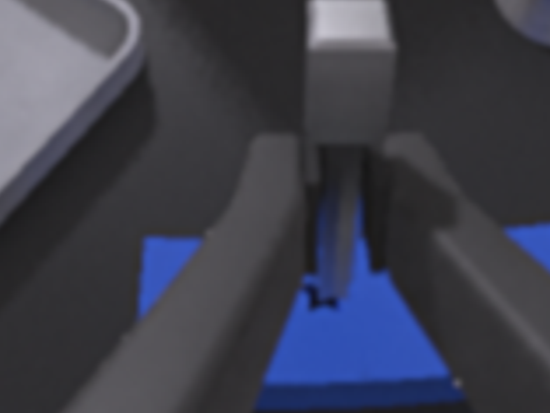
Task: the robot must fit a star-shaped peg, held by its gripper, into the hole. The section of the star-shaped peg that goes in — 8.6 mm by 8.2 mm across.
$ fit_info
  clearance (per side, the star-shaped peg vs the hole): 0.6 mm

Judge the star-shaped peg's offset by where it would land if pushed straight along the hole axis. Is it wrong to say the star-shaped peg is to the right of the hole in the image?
No
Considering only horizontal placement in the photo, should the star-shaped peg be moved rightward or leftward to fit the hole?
It should be moved leftward.
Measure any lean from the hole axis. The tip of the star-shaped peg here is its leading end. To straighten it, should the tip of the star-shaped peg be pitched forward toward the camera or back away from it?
The tip should be pitched back away from the camera.
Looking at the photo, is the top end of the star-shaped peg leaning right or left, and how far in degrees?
Left, 3°
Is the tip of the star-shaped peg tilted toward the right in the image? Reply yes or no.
yes
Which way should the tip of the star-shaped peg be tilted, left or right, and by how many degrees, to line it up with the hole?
Left, 3 degrees
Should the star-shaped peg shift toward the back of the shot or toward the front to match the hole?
Toward the back
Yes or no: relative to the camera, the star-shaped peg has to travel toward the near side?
No
